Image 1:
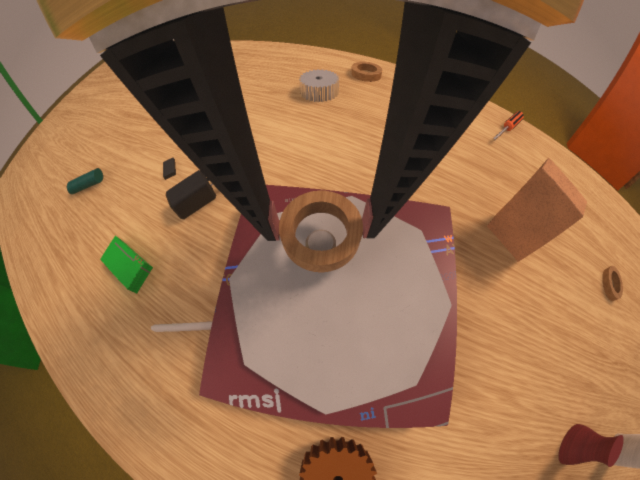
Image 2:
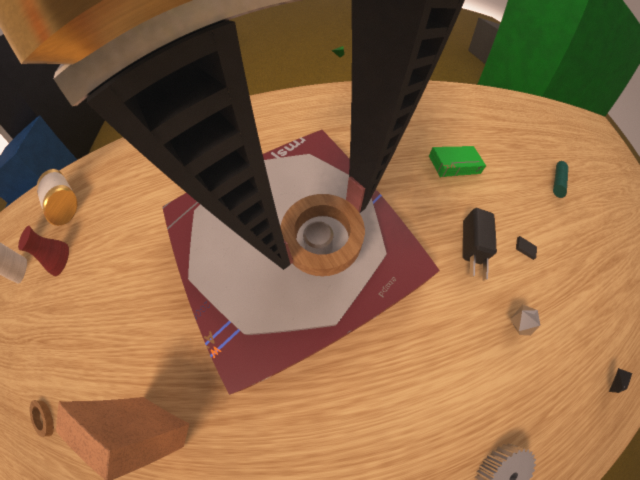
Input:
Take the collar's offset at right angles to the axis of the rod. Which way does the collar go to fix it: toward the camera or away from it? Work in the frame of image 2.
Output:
Away from the camera, 3.5 mm.
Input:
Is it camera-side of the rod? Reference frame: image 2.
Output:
Yes.
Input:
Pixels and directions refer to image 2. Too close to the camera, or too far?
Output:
Too close.
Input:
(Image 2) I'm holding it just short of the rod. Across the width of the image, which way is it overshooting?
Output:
To the right.
